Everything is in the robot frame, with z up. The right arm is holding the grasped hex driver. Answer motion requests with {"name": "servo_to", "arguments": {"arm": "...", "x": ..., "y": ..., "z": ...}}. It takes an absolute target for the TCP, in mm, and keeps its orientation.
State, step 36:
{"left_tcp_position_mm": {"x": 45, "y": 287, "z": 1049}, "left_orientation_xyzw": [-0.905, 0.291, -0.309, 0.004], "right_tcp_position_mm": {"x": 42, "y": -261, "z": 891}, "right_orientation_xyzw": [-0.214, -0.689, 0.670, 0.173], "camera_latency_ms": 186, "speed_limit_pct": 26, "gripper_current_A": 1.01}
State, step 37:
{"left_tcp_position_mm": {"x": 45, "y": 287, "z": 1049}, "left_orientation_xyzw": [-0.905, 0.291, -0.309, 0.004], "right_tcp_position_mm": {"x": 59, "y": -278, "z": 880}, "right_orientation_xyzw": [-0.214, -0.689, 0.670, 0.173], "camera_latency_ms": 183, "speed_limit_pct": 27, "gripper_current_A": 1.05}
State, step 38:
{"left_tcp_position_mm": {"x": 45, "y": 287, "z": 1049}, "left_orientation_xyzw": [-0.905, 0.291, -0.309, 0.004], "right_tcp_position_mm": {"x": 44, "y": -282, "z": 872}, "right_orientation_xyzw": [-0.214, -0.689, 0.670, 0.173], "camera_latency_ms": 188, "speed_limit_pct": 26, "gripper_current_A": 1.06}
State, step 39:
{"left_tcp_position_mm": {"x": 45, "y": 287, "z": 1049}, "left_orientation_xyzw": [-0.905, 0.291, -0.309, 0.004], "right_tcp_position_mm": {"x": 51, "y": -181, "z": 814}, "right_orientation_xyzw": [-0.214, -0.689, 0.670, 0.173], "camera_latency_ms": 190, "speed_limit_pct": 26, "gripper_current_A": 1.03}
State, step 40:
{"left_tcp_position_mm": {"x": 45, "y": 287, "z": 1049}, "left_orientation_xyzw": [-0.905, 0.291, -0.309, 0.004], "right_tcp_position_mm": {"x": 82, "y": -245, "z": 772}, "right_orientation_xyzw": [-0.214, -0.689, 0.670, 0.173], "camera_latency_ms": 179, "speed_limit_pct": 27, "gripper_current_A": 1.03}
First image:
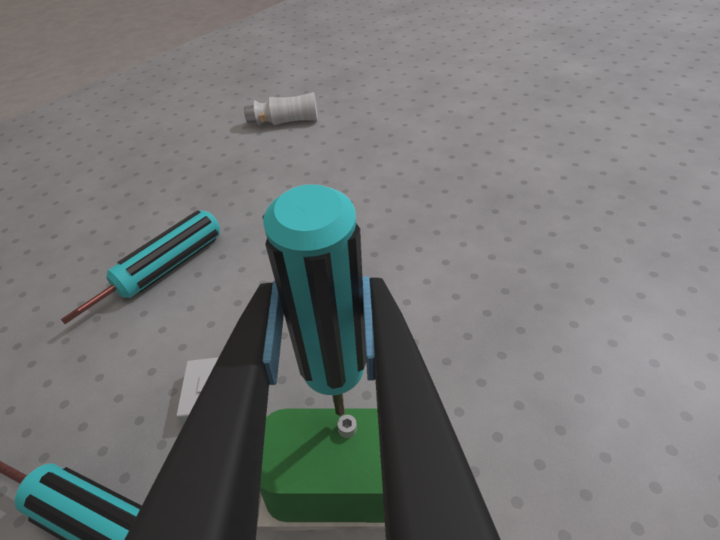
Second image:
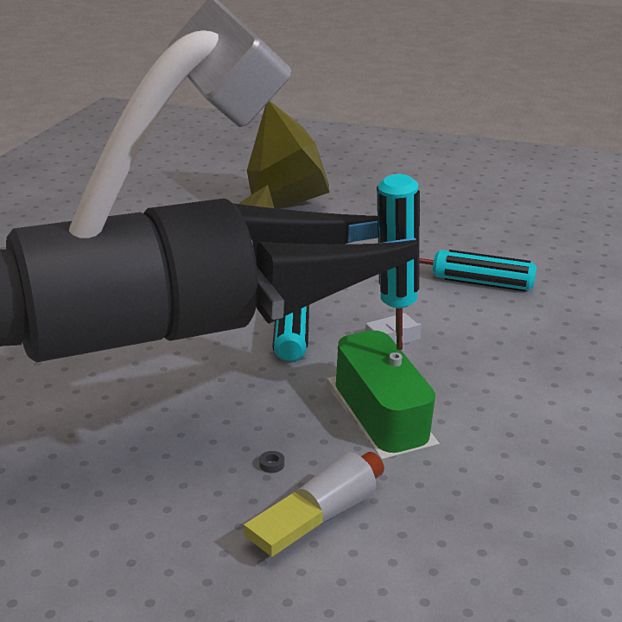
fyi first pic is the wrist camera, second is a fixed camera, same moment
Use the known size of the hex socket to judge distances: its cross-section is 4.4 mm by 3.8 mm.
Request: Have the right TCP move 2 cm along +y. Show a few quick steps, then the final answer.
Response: Now at {"x": 82, "y": -245, "z": 772}
Move by {"x": 0, "y": 20, "z": 0}
x: 82 + 0 = 82
y: -245 + 20 = -225
z: 772 + 0 = 772
Final answer: {"name": "servo_to", "arguments": {"arm": "right", "x": 82, "y": -225, "z": 772}}
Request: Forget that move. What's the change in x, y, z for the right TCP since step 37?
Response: {"x": 23, "y": 33, "z": -108}
